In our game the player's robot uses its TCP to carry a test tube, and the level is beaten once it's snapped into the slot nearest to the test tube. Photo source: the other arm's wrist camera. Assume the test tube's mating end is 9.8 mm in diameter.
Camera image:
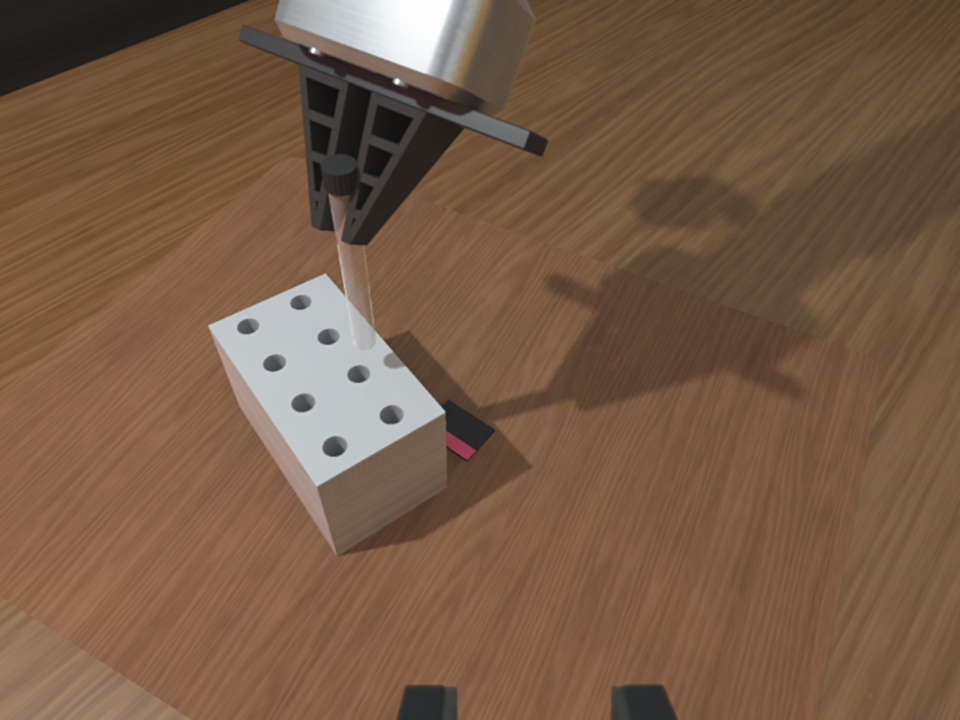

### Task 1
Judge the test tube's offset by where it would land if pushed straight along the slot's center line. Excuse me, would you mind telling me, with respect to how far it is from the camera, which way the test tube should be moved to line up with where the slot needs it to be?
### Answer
Nearer the camera
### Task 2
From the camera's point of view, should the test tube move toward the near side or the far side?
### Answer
Toward the near side.
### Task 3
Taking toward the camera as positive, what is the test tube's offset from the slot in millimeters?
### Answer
-3.2 mm
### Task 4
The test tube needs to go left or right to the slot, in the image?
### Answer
Left
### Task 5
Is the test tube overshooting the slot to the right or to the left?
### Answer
right
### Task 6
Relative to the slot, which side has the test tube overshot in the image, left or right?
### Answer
Right
